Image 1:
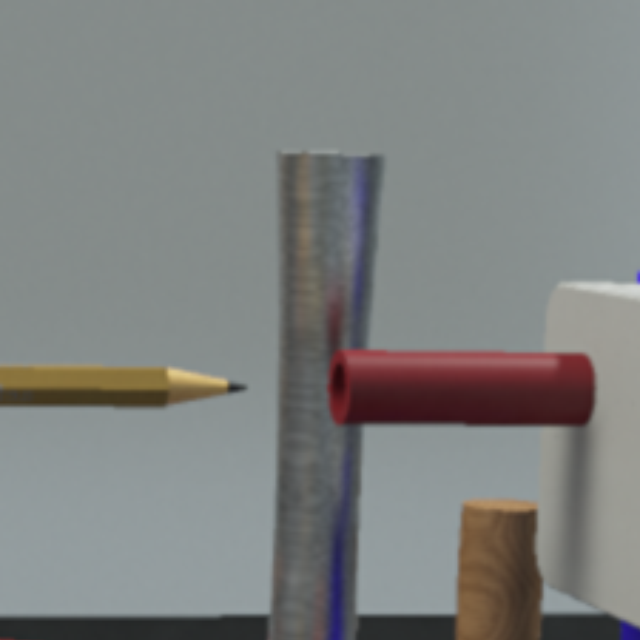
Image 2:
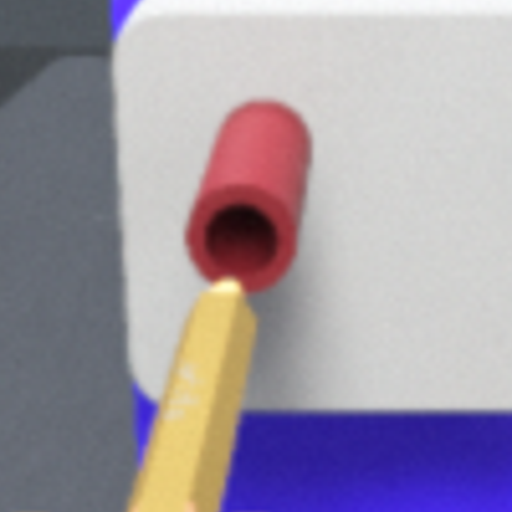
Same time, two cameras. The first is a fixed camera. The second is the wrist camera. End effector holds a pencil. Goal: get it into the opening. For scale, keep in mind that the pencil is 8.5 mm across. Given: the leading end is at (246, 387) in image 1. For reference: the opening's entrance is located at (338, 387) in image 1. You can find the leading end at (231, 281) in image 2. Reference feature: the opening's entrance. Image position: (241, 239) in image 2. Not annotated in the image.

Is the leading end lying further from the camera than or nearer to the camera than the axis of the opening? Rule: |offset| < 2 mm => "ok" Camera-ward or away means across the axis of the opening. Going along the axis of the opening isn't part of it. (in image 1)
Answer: ok
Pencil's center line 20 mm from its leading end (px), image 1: (144, 387)
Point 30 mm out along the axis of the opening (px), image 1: (187, 386)
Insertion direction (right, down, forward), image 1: [0.94, 0.02, 0.35]
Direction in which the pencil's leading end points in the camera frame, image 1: [0.94, 0.02, 0.35]
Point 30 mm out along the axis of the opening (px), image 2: (223, 308)
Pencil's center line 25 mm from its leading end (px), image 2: (215, 345)
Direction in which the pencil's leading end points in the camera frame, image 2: [0.00, -0.42, 0.91]
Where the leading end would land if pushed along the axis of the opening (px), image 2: (241, 240)
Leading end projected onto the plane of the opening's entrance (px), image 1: (338, 388)
